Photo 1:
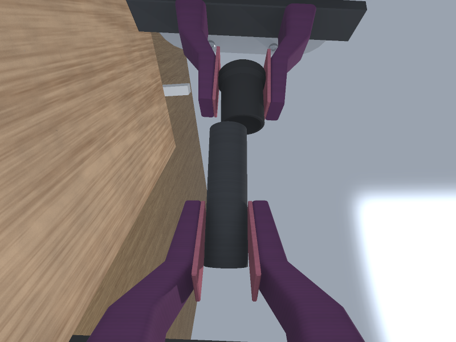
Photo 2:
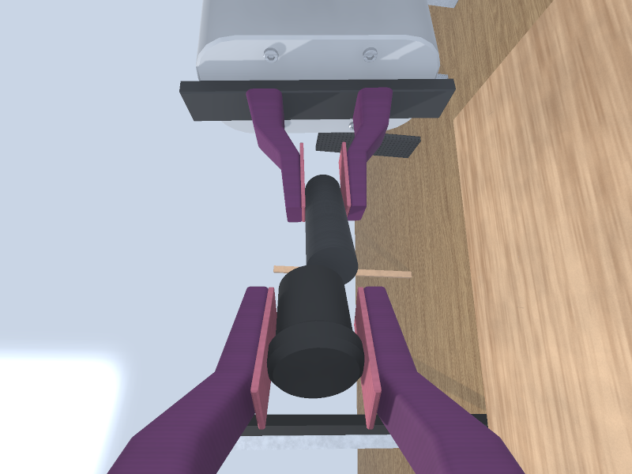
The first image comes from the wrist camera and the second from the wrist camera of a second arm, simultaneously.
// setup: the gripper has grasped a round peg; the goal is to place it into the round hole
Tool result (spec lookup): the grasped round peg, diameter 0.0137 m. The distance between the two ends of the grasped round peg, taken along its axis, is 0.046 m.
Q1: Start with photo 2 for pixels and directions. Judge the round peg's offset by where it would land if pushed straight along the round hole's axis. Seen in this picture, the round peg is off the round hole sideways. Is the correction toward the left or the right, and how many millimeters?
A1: Toward the left, 5.9 mm

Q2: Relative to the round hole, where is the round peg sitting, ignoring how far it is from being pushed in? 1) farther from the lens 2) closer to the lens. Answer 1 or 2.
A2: 2
